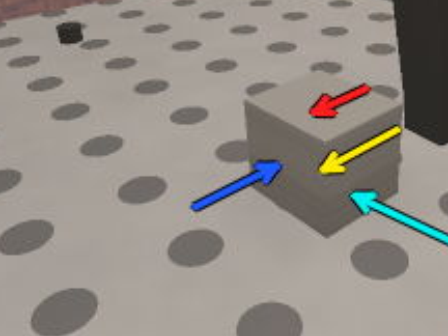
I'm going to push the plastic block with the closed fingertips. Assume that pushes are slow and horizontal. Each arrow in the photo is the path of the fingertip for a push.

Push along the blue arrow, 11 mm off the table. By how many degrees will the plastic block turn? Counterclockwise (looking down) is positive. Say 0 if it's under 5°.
-25
